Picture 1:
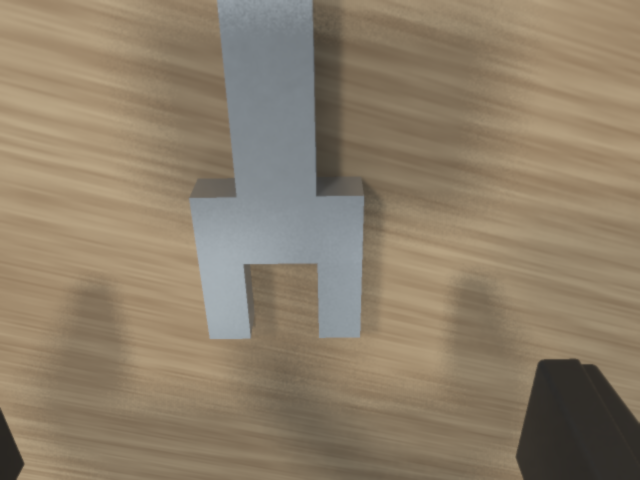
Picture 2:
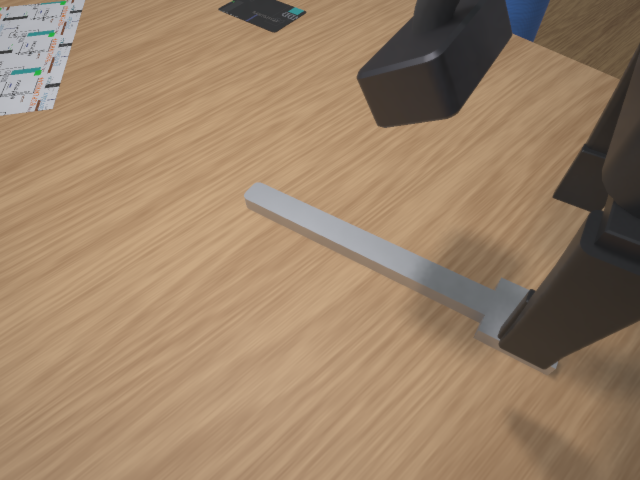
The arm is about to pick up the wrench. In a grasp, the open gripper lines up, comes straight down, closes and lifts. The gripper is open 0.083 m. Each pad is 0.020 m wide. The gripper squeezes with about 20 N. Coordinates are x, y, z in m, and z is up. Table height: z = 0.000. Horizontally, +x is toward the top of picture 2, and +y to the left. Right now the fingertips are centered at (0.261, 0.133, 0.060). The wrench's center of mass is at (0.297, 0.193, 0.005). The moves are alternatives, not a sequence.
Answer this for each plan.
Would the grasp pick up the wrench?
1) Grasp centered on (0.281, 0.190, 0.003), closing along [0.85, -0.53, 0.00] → Yes
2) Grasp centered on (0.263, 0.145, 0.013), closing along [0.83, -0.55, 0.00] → No
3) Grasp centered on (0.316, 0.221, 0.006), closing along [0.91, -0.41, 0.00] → Yes
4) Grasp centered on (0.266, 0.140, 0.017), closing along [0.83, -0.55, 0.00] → No
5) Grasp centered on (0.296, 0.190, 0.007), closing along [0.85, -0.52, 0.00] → Yes
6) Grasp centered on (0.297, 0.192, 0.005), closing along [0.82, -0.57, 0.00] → Yes
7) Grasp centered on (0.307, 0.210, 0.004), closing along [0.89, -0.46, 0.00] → Yes
